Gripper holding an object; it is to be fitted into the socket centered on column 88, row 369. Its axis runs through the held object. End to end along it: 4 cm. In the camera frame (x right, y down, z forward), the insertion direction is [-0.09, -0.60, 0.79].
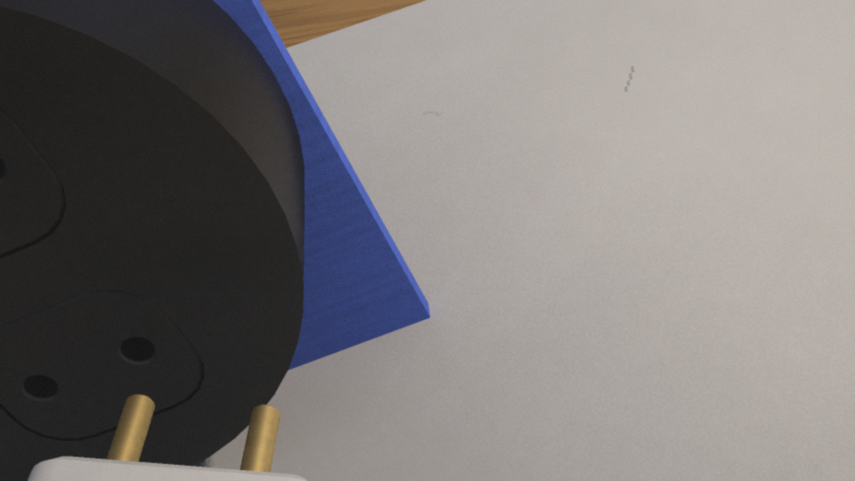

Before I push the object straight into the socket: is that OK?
No. Tilt the object's back end 6° to the right and 5° toward the viewer, pivoting on its tip. Twist it 28° anticlockwise, as seen from its back end. Shift the object 18.7 mm to the left and 13.6 mm away from the viewer. Then slide it straight in.
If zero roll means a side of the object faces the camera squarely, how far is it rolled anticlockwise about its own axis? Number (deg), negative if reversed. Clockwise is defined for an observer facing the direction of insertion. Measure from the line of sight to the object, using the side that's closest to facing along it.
12
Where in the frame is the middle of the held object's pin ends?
[204, 406]
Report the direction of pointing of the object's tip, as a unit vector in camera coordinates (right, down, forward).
[0.03, -0.65, 0.76]
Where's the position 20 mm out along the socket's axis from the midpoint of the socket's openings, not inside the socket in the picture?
[65, 461]
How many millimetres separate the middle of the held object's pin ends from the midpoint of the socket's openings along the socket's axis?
17.7 mm
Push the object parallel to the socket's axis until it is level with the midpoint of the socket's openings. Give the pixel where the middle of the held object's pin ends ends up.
[213, 328]
